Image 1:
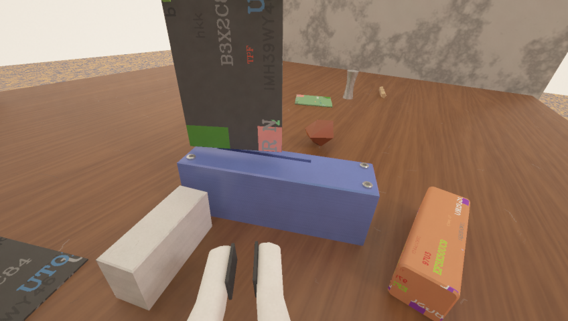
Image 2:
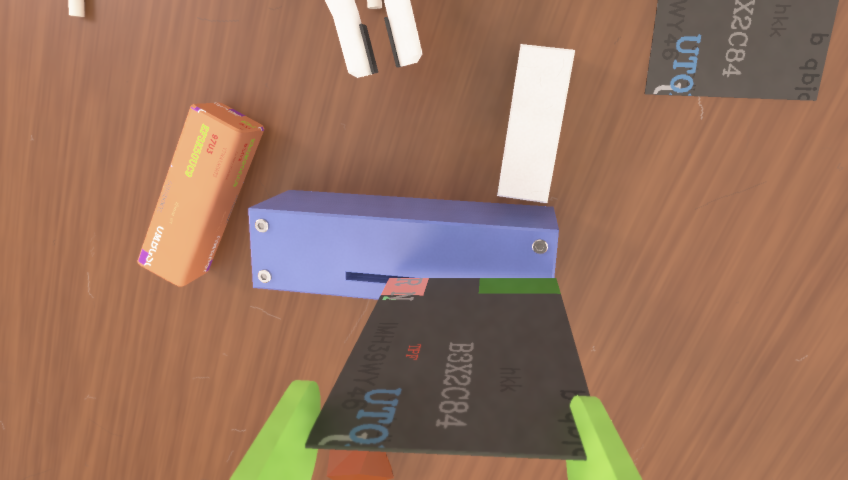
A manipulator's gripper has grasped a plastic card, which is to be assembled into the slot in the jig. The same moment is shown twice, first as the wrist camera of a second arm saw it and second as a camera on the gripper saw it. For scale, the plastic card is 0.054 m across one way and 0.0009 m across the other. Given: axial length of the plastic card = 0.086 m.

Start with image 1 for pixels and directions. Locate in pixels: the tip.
(235, 148)

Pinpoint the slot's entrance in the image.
(263, 154)

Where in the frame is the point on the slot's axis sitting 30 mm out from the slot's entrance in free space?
(263, 104)

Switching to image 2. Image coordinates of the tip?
(471, 279)

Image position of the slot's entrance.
(425, 283)

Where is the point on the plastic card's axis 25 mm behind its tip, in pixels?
(467, 310)

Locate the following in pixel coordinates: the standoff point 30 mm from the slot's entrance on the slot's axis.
(407, 318)

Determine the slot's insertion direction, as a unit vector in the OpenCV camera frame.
[0.17, -0.27, 0.95]

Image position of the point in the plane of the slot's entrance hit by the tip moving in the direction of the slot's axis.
(472, 276)

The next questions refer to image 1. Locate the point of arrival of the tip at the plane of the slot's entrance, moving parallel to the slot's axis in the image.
(235, 153)

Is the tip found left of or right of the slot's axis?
Left

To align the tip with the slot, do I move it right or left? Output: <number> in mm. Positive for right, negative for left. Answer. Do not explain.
+16

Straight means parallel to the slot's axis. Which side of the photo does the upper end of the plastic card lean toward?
The left.

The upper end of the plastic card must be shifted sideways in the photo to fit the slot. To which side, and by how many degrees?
Right, 2.2°

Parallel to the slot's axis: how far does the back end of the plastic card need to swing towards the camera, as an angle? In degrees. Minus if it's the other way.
+2.2

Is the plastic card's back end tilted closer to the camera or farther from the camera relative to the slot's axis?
Farther

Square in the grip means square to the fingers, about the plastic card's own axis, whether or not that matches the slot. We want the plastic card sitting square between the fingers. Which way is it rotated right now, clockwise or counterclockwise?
Right now it's rotated counterclockwise, by 4.2°.

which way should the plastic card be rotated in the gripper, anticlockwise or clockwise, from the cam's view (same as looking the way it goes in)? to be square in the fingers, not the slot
clockwise

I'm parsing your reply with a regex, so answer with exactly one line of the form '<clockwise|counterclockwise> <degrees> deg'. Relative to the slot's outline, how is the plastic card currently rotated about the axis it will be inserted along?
counterclockwise 4.1 deg

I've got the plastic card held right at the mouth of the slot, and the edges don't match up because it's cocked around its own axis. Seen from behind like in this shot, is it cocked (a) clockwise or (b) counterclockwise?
b
